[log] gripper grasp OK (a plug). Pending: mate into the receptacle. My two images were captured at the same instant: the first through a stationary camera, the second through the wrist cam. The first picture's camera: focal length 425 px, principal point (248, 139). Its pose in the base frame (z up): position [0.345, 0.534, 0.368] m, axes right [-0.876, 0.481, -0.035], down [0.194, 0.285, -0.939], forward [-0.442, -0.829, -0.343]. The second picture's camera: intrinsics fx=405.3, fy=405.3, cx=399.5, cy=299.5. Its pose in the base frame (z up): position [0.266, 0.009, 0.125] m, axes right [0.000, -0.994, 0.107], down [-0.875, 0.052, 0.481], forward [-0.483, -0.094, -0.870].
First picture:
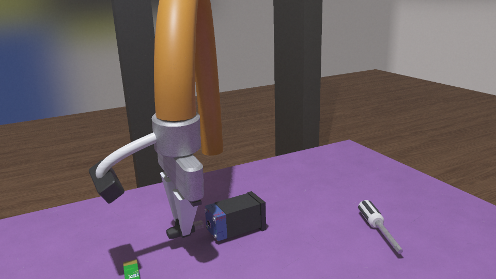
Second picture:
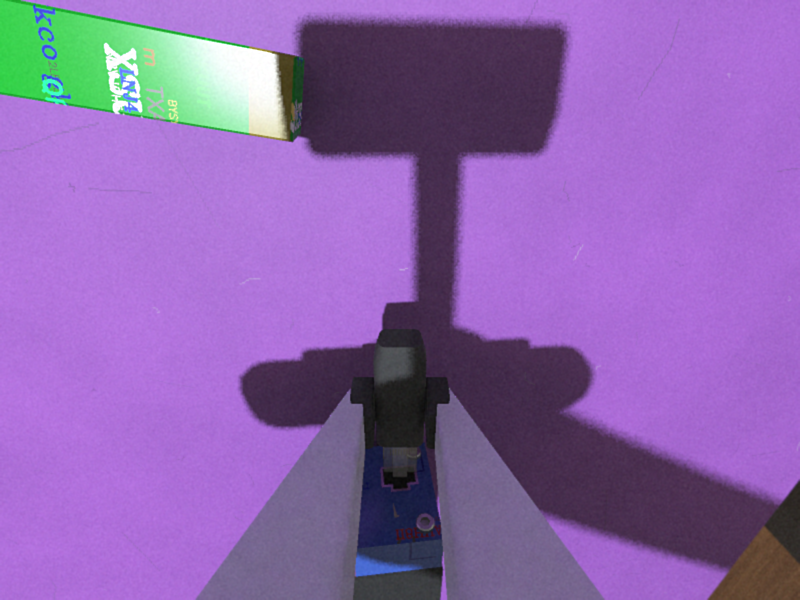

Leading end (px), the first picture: (202, 223)
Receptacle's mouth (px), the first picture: (208, 223)
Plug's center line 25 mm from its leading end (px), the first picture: (186, 228)
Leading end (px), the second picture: (400, 464)
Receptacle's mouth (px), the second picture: (399, 475)
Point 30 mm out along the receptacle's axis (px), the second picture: (398, 417)
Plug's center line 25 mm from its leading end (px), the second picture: (400, 412)
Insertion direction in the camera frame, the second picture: [0.00, 0.88, 0.48]
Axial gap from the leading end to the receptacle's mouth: 0.0109 m
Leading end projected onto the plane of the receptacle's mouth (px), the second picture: (400, 483)
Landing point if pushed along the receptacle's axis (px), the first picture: (208, 221)
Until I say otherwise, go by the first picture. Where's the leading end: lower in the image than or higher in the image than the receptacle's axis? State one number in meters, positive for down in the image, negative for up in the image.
-0.0030
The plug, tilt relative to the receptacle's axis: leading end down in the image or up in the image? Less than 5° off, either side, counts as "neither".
neither
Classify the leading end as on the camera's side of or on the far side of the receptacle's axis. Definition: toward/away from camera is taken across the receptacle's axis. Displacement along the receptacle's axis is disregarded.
Camera's side
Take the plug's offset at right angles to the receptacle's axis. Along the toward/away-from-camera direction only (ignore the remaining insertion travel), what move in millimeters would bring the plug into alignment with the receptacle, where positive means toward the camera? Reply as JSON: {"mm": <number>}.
{"mm": -2.0}
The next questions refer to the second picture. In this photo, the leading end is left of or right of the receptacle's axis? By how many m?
0.0003 m right
